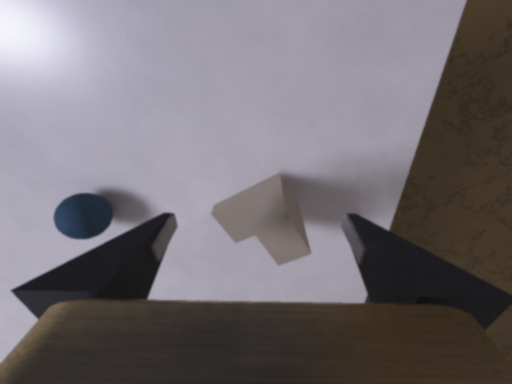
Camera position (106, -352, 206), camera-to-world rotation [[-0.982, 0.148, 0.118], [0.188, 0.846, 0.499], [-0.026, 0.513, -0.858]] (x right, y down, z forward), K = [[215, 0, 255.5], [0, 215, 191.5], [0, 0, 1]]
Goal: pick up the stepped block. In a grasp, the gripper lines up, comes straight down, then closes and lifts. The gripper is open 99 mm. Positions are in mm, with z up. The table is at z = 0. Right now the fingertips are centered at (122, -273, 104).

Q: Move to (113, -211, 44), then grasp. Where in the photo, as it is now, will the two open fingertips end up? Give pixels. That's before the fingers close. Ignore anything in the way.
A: (230, 228) and (331, 229)

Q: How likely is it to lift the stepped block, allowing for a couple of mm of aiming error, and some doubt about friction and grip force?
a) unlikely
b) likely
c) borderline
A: b
